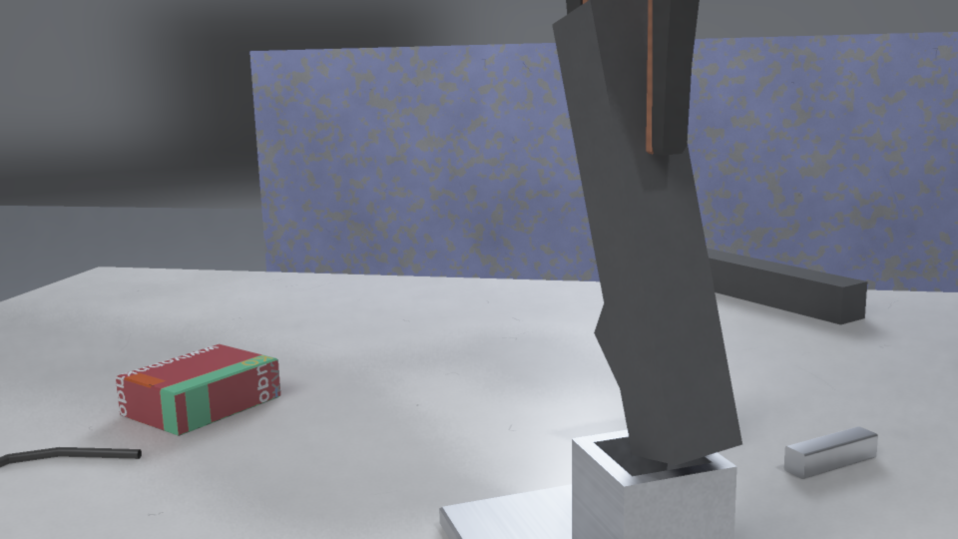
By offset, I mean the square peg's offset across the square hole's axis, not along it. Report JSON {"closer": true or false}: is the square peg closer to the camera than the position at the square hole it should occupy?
{"closer": true}
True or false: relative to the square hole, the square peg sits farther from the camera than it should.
False
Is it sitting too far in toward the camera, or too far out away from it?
Too far in toward the camera
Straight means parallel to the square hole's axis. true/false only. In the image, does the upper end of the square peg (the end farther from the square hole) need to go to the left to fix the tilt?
false
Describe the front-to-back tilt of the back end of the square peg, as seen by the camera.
Leaning away from the camera
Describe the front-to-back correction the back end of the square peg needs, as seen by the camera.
Leaning toward the camera
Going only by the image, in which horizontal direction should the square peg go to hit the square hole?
Leftward
